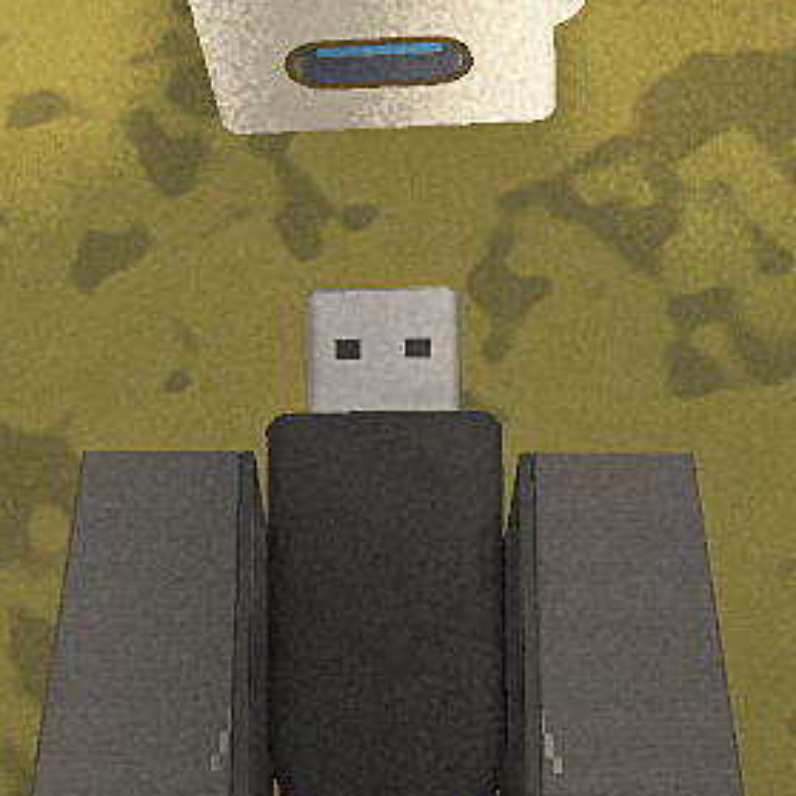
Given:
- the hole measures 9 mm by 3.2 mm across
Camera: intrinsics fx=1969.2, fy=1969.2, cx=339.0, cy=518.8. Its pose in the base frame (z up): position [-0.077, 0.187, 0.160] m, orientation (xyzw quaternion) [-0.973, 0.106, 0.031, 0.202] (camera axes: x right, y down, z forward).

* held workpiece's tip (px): (382, 292)
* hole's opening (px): (378, 62)
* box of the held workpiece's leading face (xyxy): [304, 285, 459, 298]
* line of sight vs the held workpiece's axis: 76.1 degrees
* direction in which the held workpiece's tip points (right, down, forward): [-0.01, -0.99, 0.13]
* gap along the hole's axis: 12 mm
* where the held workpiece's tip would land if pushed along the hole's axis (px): (383, 105)

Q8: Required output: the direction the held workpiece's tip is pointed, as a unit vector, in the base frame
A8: [0.21, 0.94, 0.27]

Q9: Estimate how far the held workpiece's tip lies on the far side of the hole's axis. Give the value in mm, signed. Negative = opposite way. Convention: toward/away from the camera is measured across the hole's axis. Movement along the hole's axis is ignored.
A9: 4

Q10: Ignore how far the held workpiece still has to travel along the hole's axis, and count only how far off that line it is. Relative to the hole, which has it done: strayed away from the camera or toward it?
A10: away

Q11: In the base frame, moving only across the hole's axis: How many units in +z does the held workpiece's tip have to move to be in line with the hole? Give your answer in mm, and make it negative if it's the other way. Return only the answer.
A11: 4

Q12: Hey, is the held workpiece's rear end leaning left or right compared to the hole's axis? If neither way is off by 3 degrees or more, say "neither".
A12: neither

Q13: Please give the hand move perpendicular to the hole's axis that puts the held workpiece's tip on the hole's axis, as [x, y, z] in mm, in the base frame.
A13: [0.1, 0.0, 3.9]

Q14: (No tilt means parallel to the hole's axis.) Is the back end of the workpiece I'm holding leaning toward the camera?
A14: No.

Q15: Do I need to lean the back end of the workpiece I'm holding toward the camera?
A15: Yes.
